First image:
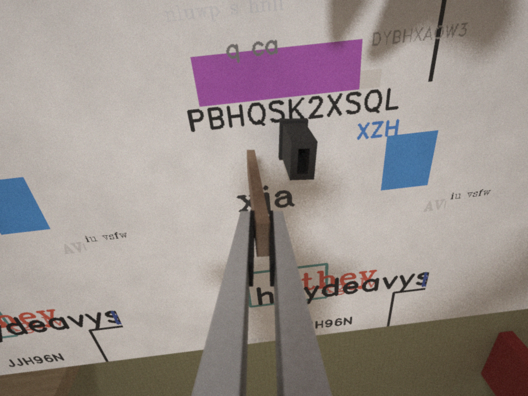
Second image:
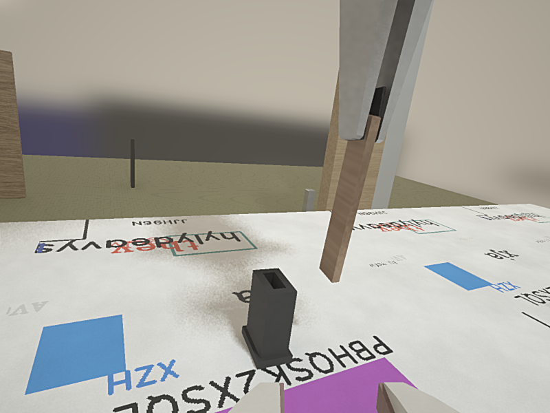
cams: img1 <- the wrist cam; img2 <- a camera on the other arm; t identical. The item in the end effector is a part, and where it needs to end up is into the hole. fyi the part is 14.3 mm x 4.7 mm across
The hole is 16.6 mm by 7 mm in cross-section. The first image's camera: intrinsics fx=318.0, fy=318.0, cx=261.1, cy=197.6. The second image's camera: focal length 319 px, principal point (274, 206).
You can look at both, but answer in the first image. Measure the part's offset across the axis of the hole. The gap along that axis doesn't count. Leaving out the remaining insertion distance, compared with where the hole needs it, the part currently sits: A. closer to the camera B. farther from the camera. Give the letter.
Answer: A

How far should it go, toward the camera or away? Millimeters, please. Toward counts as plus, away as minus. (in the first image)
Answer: -10.8 mm

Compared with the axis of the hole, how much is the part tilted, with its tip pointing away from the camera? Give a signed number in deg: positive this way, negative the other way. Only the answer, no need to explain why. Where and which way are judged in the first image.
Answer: 5

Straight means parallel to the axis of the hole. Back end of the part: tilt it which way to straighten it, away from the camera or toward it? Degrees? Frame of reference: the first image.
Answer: Away from the camera, 5°

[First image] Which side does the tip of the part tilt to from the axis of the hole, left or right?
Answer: left

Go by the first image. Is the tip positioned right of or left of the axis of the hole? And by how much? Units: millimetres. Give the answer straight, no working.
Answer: 30.1 mm left

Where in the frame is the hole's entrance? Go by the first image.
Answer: (303, 161)

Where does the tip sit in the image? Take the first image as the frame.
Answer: (250, 161)

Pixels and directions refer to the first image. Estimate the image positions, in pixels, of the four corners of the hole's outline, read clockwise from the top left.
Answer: (298, 148), (310, 148), (308, 173), (296, 174)

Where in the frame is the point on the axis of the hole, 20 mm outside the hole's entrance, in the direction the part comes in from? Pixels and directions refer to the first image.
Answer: (310, 176)

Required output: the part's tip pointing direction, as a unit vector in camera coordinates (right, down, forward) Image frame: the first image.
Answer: [-0.08, -0.42, 0.90]

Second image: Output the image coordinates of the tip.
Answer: (328, 275)

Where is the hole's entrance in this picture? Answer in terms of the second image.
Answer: (274, 280)

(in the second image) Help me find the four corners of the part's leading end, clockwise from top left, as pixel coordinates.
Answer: (320, 269), (325, 268), (337, 282), (331, 282)

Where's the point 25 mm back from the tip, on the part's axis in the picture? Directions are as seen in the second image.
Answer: (338, 235)

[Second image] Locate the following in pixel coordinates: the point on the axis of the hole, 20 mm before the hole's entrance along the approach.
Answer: (278, 244)

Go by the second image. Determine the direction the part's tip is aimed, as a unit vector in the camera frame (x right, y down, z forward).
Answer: [-0.14, 0.93, 0.35]

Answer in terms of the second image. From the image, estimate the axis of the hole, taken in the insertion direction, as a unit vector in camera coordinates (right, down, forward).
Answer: [-0.12, 0.95, 0.27]

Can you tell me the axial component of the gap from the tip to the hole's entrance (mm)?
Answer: 0.7

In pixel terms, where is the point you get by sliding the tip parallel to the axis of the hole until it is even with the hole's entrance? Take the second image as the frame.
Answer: (328, 276)

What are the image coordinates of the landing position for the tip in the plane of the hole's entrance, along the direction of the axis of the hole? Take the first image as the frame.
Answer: (250, 160)

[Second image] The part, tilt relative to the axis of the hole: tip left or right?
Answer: left
